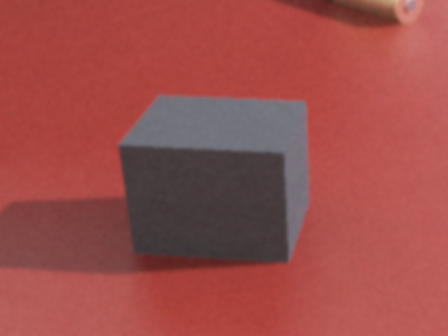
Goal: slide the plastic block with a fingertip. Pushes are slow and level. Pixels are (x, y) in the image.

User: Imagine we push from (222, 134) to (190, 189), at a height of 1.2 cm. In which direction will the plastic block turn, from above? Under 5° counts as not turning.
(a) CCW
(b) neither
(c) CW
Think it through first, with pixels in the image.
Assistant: In the image, it goes mostly down.
The center of mass is at (221, 175). Projected to the push's height, it's at (222, 189).
The push's line passes left of the center of mass.
Pushing down, left of the center of mass, turns it counterclockwise.
Answer: a
